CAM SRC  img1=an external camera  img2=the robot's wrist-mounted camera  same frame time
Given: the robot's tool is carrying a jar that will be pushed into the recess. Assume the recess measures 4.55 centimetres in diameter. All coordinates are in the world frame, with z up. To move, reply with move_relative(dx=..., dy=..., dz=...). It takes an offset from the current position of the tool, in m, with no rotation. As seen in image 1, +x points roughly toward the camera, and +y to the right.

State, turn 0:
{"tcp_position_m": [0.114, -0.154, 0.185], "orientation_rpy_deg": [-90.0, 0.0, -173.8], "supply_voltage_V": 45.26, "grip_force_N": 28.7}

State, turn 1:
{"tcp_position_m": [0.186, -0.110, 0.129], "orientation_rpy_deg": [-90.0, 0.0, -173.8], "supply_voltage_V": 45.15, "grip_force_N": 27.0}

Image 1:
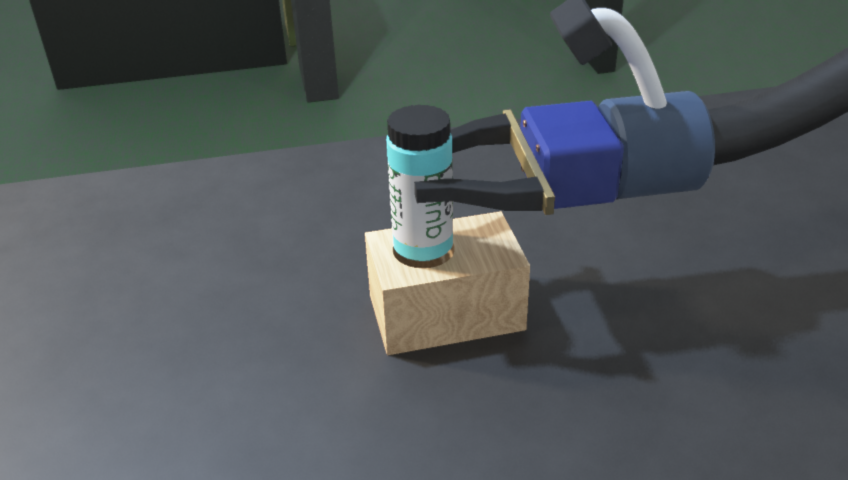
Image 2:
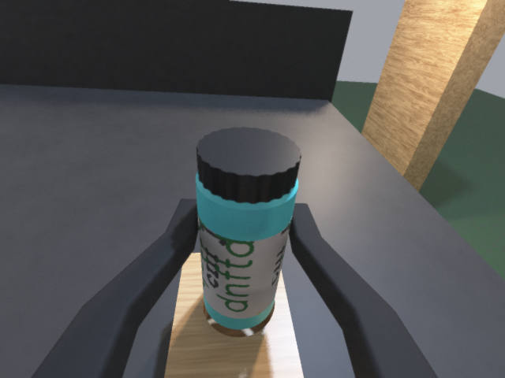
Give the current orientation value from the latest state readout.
[-90.0, 0.0, -173.8]

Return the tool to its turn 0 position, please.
move_relative(dx=-0.072, dy=-0.044, dz=0.056)
